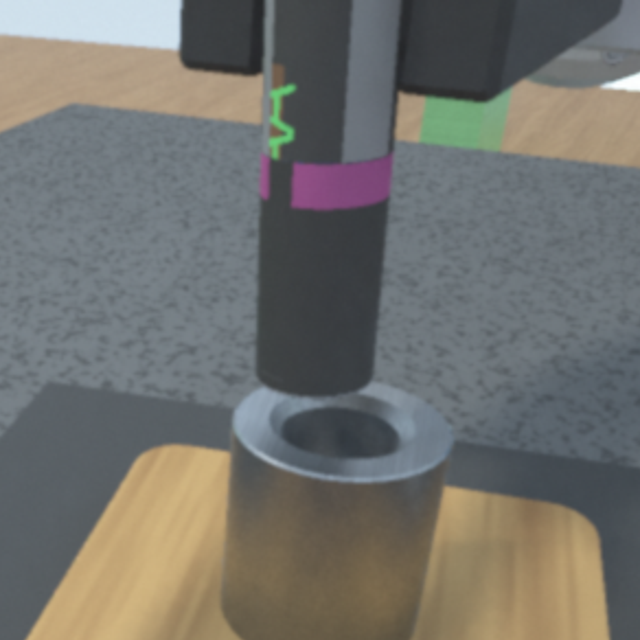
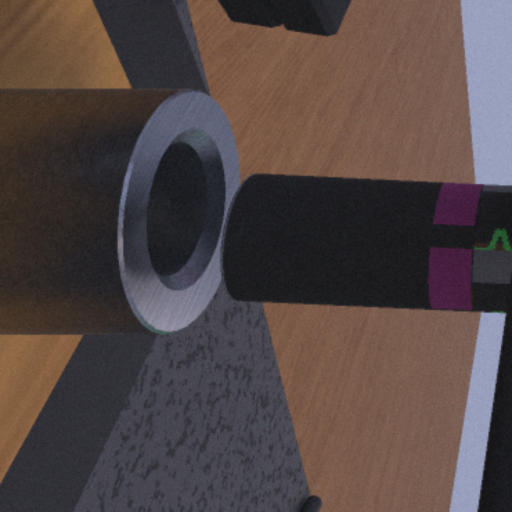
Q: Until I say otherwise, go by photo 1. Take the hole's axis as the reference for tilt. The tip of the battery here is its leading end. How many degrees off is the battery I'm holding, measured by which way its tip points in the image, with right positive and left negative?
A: 3°
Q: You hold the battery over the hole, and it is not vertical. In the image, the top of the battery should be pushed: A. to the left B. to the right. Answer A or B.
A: B
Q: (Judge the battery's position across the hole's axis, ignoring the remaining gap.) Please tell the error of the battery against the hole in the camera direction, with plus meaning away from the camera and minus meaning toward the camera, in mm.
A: +1.3 mm
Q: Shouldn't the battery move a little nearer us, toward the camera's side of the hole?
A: Yes
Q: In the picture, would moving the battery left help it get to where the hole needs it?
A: No
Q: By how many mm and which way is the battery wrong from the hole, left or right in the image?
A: 5.2 mm left
